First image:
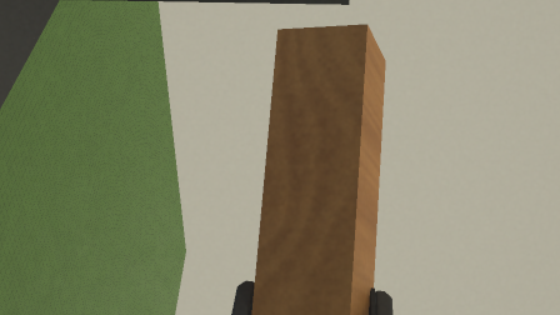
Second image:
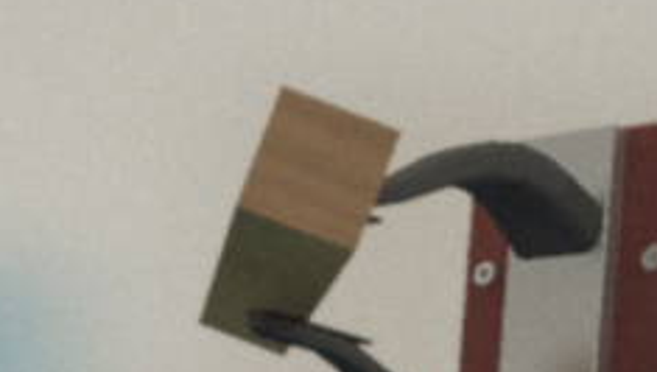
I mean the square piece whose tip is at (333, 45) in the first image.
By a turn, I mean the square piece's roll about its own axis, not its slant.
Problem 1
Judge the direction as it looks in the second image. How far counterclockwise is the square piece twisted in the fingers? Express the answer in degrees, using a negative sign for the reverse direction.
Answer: -16
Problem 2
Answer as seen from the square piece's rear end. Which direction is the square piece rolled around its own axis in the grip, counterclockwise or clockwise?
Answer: counterclockwise
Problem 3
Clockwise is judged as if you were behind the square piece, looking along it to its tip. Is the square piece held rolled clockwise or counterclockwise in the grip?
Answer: counterclockwise
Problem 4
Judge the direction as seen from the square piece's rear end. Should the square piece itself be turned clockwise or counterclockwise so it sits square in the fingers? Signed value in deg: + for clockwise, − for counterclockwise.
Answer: 16
